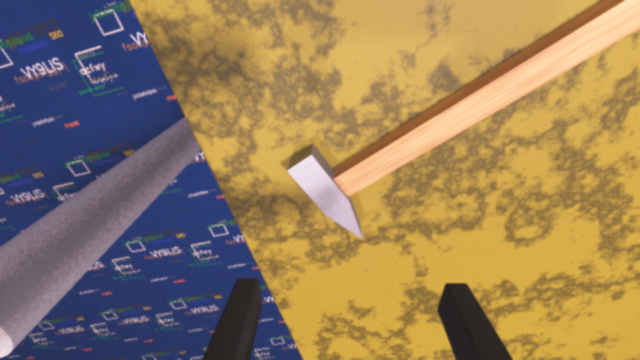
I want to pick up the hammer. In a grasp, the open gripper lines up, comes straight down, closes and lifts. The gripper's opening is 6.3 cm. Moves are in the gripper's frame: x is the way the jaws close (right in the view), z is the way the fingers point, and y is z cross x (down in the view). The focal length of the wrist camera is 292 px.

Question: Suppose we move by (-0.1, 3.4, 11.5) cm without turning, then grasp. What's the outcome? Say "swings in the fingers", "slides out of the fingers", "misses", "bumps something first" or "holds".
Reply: holds

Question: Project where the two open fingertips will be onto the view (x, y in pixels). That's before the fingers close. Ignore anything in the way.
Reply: (294, 198) and (378, 200)

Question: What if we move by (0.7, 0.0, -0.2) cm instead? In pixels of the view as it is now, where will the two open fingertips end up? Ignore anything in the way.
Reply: (280, 300) and (464, 304)

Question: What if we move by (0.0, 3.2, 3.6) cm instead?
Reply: (280, 278) and (403, 281)
